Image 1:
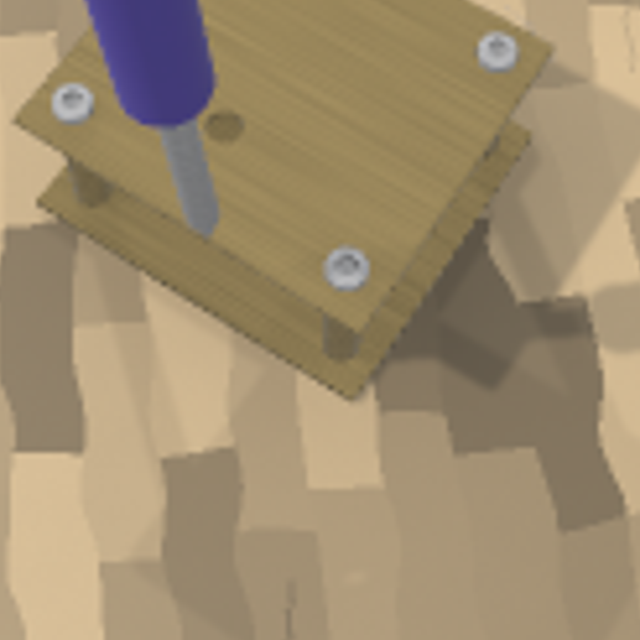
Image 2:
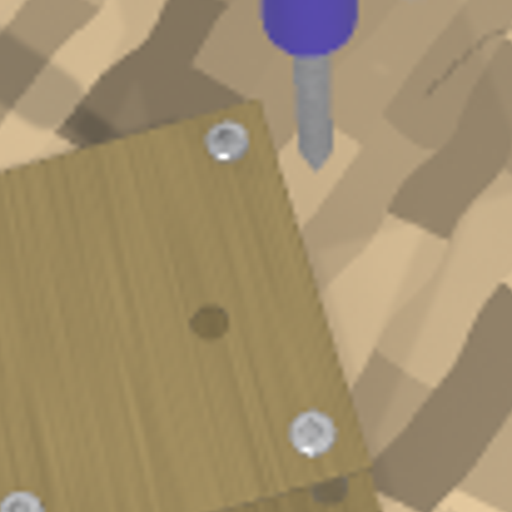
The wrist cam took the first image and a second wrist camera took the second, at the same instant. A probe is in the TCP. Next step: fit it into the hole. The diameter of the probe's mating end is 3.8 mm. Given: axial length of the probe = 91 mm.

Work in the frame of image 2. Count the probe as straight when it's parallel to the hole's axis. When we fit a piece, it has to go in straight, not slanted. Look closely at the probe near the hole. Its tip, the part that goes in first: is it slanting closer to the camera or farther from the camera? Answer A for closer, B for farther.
B

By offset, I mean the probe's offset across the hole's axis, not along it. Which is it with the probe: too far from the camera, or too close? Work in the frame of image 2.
Too far from the camera, 10 mm.

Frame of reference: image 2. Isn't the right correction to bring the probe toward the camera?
Yes

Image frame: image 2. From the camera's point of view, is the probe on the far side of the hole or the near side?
The far side

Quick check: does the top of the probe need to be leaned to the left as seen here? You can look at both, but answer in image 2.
Yes.

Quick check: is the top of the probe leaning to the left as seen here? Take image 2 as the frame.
No.

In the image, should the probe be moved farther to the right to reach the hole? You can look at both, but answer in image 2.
No
